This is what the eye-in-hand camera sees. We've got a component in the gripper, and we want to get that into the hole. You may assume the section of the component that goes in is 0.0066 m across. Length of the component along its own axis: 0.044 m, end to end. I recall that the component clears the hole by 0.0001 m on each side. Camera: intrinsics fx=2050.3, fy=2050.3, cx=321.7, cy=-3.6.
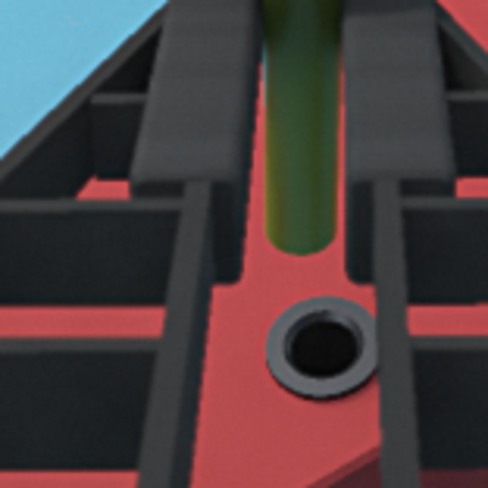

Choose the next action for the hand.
Swing the component's upper end 6.6° left and 4.1° toward the camera, pivoting on its leading end. Move the component 4 mm away from the camera. Then guide it straight in.
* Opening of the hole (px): (323, 344)
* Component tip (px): (300, 230)
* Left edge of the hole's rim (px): (290, 350)
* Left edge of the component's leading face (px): (264, 234)
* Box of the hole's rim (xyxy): [289, 316, 357, 373]
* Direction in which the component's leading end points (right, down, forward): [-0.01, 0.75, 0.67]
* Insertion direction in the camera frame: [0.09, 0.68, 0.72]
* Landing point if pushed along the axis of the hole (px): (325, 378)
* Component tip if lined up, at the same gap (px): (299, 195)
